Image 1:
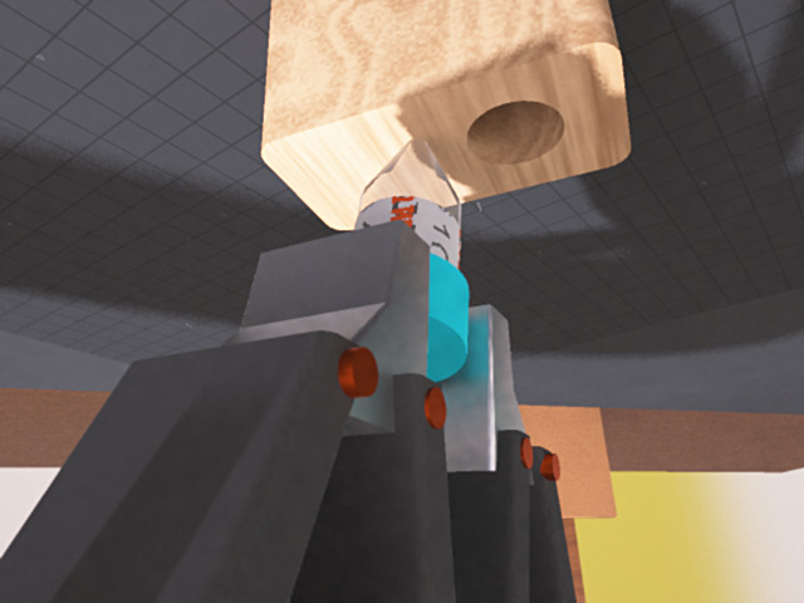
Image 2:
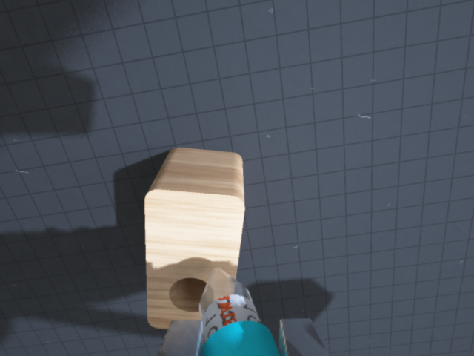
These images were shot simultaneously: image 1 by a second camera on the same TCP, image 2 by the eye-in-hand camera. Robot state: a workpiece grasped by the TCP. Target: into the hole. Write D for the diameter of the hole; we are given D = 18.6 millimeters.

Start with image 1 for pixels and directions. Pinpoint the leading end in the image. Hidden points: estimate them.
[417, 147]
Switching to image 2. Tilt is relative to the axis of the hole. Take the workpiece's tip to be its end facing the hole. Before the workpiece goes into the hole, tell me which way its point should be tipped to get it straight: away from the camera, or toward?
Toward
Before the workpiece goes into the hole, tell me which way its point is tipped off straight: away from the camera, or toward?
Away
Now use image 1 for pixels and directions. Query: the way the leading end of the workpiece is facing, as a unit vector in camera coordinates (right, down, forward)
[0.09, -0.81, 0.58]
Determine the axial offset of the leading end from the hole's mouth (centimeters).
0.4 cm
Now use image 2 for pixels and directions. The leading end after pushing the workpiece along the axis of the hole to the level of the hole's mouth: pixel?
[217, 264]
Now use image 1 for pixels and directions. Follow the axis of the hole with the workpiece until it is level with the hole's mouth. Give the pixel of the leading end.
[416, 129]
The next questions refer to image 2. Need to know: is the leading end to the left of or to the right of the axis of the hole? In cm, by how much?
Right, 0.9 cm
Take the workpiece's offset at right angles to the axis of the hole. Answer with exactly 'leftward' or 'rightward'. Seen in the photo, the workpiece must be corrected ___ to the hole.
leftward
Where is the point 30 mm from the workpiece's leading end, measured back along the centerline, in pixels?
[235, 338]
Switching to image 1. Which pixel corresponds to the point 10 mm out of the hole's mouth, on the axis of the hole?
[520, 178]
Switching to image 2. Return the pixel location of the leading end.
[216, 272]
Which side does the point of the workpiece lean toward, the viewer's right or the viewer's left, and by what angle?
The viewer's left, 13°
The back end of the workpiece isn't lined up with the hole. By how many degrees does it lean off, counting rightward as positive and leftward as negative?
+13°
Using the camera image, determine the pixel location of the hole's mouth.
[191, 295]
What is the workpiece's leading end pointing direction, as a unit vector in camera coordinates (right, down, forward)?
[-0.24, -0.39, 0.89]
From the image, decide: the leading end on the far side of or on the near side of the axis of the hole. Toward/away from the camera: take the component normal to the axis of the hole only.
Near side
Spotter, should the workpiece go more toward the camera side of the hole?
No
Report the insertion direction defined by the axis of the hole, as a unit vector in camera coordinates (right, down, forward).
[0.00, -0.42, 0.91]
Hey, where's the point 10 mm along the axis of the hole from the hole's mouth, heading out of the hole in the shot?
[188, 315]
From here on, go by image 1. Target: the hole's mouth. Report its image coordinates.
[515, 134]
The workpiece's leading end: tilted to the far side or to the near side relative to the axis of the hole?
Far side
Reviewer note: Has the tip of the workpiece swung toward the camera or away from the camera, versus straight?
The tip has swung 13° away from the camera.
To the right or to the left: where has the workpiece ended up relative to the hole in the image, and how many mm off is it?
To the left, 18 mm
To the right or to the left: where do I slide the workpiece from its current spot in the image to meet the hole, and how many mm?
To the right, 18 mm
